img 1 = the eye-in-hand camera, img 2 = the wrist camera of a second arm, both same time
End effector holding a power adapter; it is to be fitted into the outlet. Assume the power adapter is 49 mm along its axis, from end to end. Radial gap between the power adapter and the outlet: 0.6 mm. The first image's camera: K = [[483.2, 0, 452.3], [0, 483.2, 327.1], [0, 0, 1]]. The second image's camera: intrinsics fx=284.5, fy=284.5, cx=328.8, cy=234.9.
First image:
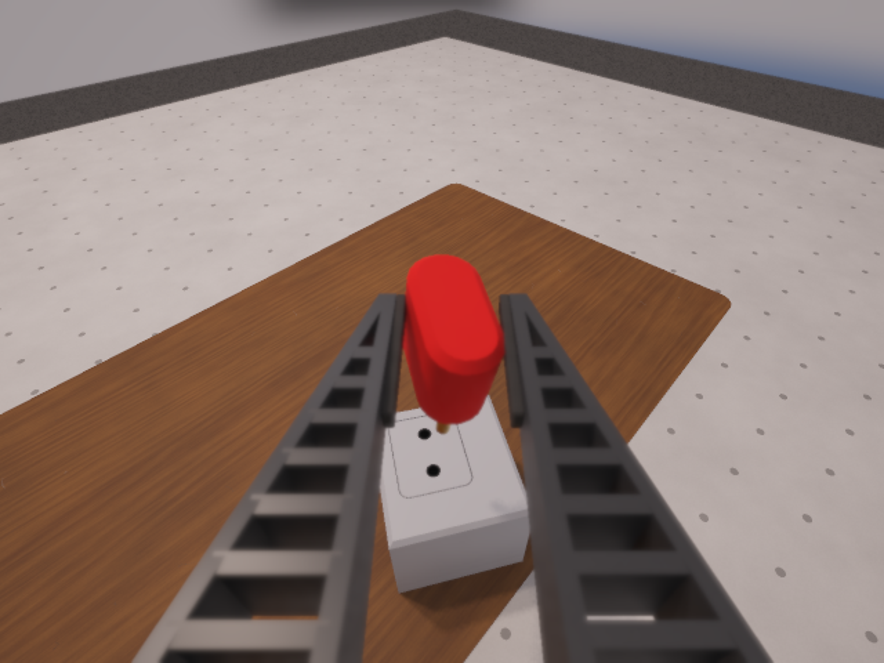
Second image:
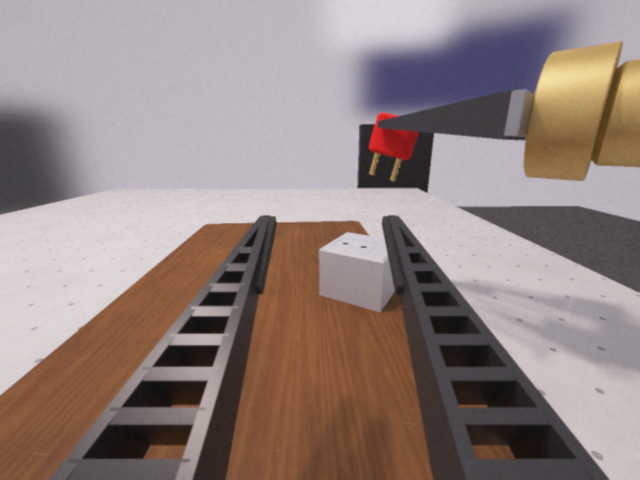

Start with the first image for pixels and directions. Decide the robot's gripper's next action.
Tilt the power adapter's rear end 6.7 degrees to the left and 11.5 degrees away from the viewer, pivoting on its tip. Turn it 2.9 degrees clockwise, as seen from its rear end. Shift the power adapter 3 mm to the left and 23 mm away from the viewer. Then push it straight in.
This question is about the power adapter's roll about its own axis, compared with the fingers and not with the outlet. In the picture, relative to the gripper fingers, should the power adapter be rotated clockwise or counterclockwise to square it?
It should be rotated clockwise.
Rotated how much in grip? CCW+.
+15.9°
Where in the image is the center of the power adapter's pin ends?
[434, 400]
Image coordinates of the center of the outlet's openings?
[428, 451]
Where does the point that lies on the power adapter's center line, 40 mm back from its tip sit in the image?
[451, 325]
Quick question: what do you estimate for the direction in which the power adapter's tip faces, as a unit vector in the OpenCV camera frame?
[-0.13, 0.58, 0.80]
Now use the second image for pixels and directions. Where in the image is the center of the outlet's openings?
[354, 245]
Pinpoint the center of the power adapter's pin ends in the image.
[381, 177]
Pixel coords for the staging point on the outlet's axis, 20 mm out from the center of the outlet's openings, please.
[355, 225]
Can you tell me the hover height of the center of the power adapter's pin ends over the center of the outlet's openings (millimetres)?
65 mm
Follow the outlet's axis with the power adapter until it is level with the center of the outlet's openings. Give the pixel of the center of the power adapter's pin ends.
[377, 249]
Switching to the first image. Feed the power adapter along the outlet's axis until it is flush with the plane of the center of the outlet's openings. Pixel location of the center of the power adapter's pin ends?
[438, 501]
